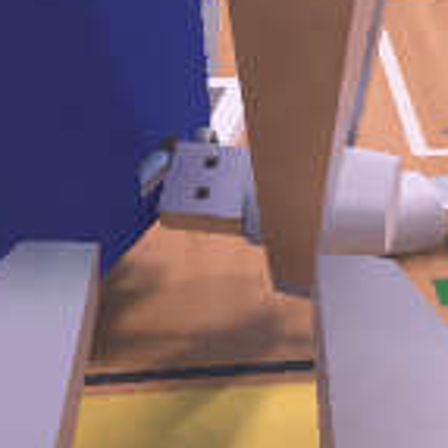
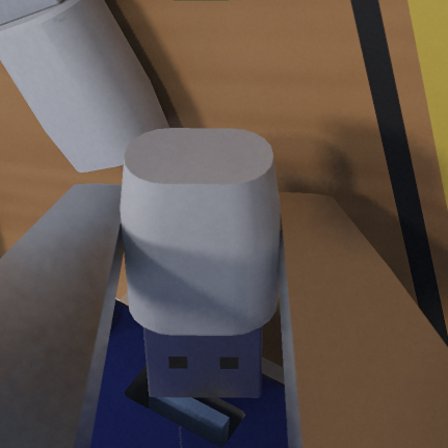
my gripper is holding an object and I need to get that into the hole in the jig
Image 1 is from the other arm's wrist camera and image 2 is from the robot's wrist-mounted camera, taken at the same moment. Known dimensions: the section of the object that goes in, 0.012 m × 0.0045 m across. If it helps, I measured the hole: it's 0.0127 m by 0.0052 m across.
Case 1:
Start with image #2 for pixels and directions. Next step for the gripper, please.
Tilt the object's rear end 3° right and 5° towards the camera, pivoting on its tip. Turn it 29° clockwise, as seen from its rear end. Move the object 2.2 mm left and 1.6 mm towards the camera. Then push it straight in.

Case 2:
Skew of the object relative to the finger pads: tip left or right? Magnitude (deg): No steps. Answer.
3° right
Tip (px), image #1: [169, 184]
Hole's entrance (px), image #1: [159, 163]
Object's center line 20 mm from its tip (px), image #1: [313, 196]
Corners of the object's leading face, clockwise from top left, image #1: [176, 139], [182, 160], [161, 229], [155, 209]
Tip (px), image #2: [205, 382]
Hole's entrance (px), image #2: [184, 403]
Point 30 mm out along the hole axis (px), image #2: [190, 206]
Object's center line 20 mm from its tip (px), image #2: [201, 244]
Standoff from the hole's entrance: 1.7 mm
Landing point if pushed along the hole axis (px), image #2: [205, 391]
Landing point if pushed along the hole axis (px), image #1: [157, 183]

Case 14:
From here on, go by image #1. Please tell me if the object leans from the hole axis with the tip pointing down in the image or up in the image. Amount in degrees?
0°
